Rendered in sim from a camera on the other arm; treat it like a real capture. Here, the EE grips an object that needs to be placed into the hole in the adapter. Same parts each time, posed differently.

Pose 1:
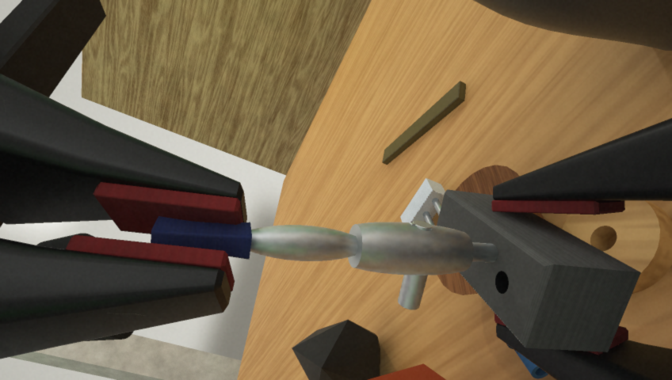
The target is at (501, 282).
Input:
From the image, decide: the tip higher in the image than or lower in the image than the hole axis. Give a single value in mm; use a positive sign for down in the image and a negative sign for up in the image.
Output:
-5.1
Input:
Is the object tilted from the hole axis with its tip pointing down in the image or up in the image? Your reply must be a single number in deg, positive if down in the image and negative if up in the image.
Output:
-2

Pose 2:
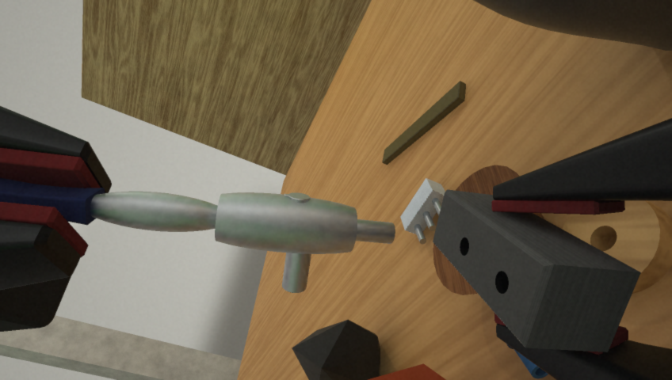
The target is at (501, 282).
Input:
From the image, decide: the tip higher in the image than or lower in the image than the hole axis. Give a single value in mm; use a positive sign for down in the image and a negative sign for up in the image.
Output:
-6.6
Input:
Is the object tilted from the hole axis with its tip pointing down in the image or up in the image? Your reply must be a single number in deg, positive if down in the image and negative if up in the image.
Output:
0

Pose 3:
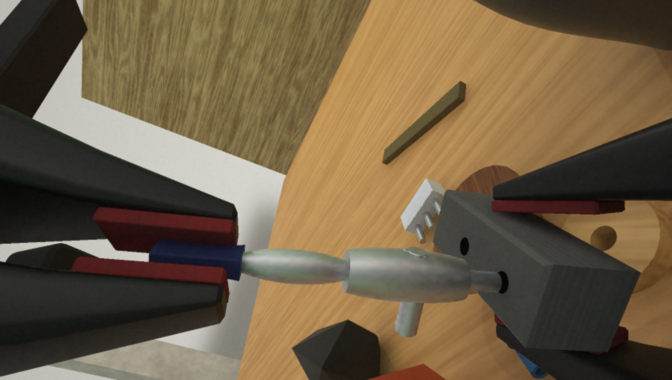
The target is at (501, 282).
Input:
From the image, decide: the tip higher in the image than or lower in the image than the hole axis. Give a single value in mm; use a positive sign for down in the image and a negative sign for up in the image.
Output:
+0.1
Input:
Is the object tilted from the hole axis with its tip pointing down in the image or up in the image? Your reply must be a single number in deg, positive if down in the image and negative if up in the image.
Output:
0

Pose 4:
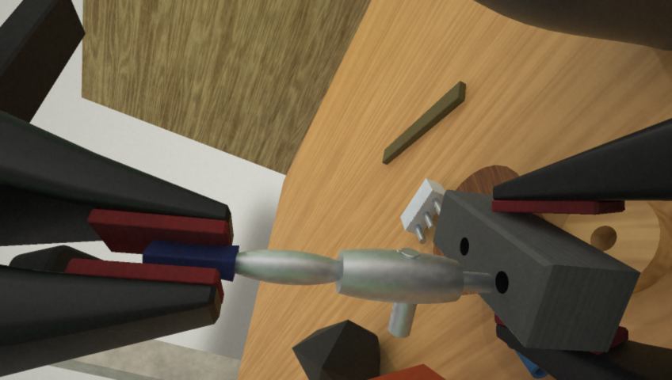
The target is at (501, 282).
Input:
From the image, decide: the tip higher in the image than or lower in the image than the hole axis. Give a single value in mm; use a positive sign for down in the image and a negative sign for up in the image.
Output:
+0.4
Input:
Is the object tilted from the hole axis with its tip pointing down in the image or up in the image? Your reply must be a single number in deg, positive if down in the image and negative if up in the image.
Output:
0

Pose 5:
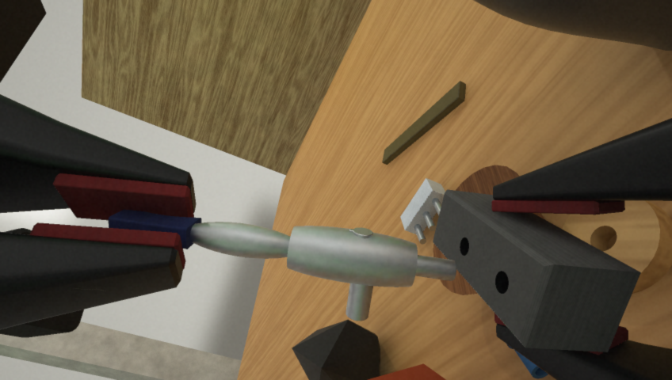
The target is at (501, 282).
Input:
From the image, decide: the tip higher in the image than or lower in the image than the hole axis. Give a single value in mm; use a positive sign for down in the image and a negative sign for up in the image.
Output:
-1.3
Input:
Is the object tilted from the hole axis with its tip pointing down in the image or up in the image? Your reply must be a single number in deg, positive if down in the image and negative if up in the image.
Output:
+4

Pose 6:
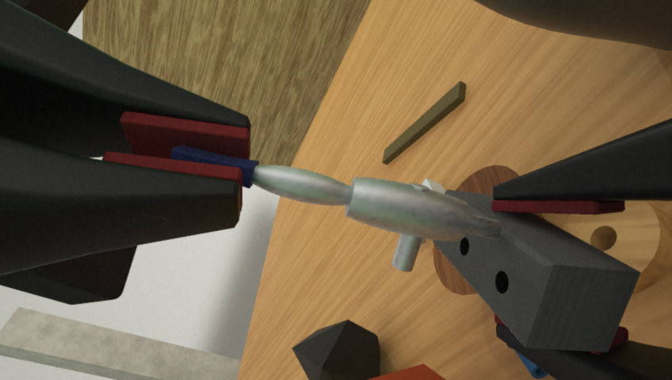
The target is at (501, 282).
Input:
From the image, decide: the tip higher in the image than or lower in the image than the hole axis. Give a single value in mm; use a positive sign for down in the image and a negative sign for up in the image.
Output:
-9.2
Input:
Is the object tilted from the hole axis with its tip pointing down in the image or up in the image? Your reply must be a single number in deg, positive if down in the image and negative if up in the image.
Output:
+7
